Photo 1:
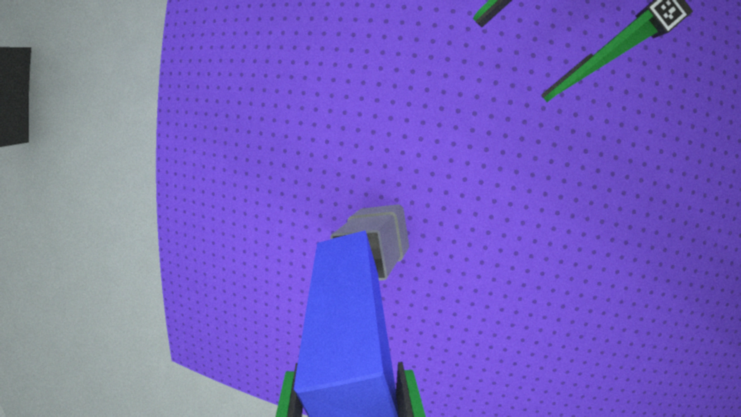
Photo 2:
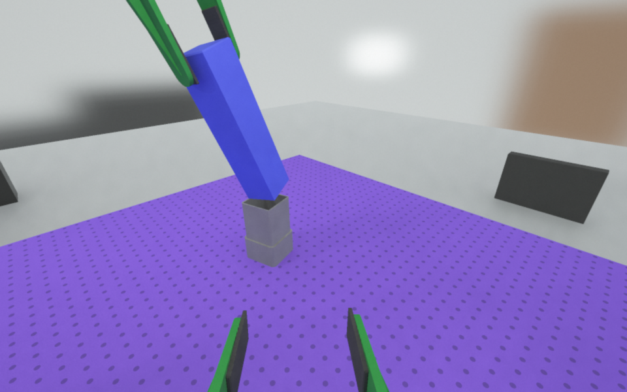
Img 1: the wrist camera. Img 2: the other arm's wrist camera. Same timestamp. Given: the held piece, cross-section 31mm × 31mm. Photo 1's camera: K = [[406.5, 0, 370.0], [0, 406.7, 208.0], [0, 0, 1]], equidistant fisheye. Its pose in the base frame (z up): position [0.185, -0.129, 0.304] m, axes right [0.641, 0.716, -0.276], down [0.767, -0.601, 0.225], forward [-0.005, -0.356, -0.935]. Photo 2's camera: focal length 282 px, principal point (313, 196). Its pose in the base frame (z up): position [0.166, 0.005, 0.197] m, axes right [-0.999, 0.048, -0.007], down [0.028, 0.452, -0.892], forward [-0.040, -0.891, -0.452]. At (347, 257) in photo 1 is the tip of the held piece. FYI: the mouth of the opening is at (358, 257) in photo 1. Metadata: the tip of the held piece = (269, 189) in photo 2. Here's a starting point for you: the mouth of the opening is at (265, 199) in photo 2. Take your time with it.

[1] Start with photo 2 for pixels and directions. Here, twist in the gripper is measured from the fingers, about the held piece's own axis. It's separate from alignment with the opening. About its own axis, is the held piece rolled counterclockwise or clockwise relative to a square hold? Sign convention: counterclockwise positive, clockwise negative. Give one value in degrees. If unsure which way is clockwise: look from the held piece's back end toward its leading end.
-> 15

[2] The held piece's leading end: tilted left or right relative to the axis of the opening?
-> right

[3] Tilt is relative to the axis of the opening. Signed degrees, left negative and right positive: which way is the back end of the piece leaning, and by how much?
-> -17°

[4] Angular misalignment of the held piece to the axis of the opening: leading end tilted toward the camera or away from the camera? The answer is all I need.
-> away

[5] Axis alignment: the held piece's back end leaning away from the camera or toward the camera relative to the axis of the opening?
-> toward
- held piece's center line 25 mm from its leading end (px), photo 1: (348, 276)
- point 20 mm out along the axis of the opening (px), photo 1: (348, 267)
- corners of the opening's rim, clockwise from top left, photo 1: (332, 236), (377, 232), (385, 277), (340, 280)
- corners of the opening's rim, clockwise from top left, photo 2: (243, 202), (263, 190), (287, 196), (268, 210)
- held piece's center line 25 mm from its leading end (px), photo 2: (259, 169)
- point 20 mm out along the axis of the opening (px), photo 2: (263, 181)
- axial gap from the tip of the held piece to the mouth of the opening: 10.6 mm
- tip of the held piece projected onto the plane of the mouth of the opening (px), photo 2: (270, 199)
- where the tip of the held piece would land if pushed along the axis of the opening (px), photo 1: (353, 252)
